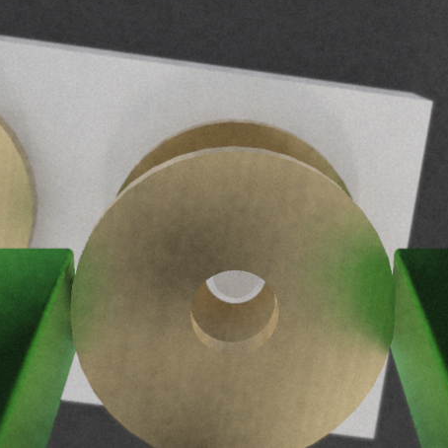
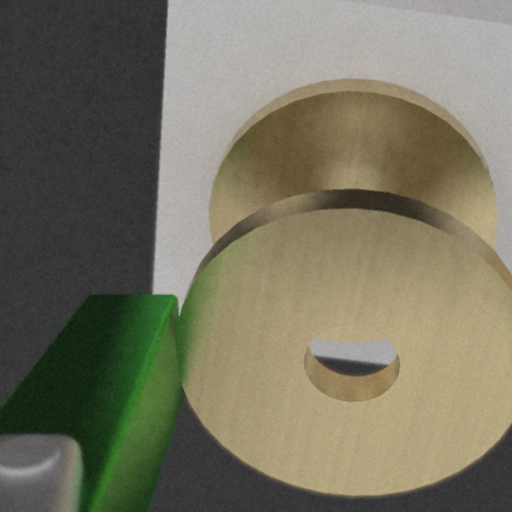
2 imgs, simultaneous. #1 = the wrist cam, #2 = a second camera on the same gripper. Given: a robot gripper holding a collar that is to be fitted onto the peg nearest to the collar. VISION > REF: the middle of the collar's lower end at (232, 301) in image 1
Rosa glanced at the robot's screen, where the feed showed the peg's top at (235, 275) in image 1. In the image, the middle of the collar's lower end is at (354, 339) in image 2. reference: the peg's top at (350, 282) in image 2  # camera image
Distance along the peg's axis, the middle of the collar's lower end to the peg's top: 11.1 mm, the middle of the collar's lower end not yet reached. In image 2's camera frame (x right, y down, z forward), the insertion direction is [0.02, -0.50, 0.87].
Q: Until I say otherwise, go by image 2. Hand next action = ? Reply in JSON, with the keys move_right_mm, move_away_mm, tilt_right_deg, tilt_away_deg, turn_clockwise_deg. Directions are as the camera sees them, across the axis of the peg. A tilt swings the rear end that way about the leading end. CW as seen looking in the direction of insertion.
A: {"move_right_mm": -0.6, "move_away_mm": 0.0, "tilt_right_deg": 2, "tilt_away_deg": 0, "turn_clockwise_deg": 0}
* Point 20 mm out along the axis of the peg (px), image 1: (239, 325)
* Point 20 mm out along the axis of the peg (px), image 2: (346, 392)
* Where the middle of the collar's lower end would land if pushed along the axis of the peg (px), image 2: (355, 282)
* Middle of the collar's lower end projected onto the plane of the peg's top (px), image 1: (231, 275)
